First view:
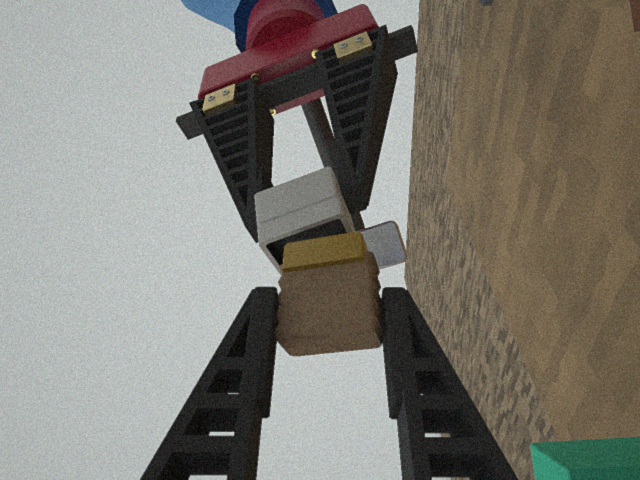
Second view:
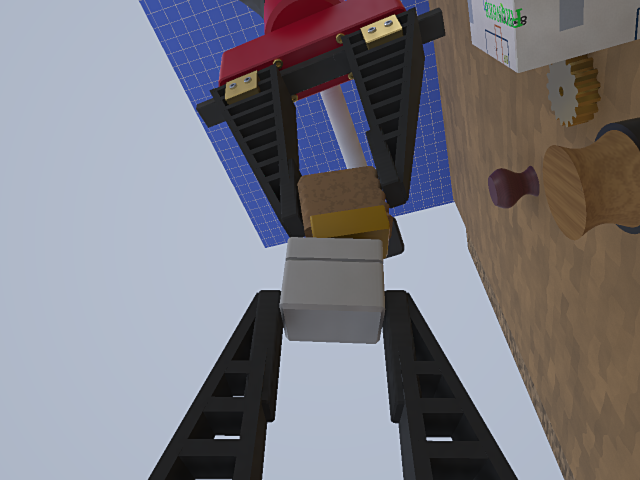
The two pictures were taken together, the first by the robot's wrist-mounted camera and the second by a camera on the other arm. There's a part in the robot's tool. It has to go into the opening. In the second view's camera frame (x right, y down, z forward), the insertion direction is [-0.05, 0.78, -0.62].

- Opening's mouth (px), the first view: (311, 248)
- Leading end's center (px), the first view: (329, 252)
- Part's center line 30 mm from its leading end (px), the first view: (329, 341)
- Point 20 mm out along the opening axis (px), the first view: (321, 299)
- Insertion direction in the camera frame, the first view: [-0.17, -0.74, 0.66]
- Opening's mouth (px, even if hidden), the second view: (334, 259)
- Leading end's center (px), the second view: (352, 249)
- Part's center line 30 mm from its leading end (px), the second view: (337, 184)
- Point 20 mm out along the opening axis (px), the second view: (336, 212)
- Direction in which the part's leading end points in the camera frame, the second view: [0.14, 0.79, -0.60]
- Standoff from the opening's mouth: 4.8 mm
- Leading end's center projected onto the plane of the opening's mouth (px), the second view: (352, 261)
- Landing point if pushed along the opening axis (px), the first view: (327, 241)
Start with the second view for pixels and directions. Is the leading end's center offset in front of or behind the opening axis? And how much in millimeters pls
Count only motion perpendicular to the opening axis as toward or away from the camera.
Behind, 0.7 mm
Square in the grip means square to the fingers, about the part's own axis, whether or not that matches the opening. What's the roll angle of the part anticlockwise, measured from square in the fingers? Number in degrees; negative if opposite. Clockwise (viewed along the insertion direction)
+16
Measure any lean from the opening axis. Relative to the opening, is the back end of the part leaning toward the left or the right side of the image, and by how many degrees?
Toward the left side, 11 degrees
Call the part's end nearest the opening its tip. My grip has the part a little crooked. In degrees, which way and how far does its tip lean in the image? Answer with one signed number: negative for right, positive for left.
-11°
